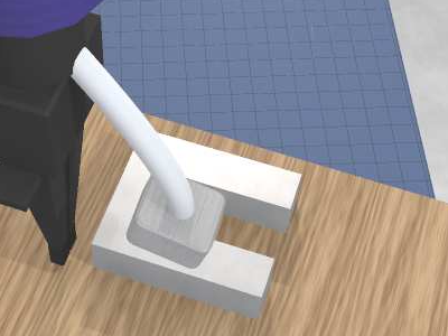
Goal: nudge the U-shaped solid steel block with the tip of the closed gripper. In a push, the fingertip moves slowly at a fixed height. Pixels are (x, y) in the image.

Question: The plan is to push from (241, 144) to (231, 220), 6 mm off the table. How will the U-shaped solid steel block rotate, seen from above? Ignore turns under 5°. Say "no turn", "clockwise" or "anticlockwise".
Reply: clockwise
